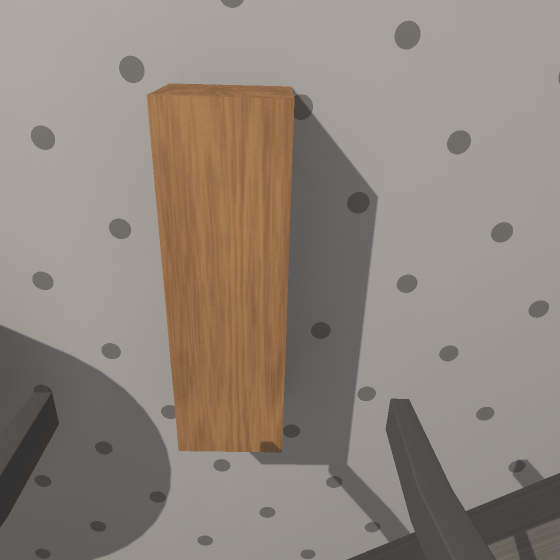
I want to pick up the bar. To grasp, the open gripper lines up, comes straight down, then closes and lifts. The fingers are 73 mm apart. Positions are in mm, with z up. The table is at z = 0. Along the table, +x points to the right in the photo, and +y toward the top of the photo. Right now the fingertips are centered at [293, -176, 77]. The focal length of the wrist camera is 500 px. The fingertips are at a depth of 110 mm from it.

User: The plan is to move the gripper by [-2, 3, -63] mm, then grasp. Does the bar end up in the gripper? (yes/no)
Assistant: yes

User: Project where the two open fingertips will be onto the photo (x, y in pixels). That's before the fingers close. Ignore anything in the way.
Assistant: [122, 271] and [343, 275]

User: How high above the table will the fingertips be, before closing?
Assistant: 14 mm

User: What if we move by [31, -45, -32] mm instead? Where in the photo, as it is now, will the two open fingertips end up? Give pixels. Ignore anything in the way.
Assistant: [221, 449] and [450, 453]

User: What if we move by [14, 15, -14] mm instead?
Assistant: [126, 314] and [440, 320]
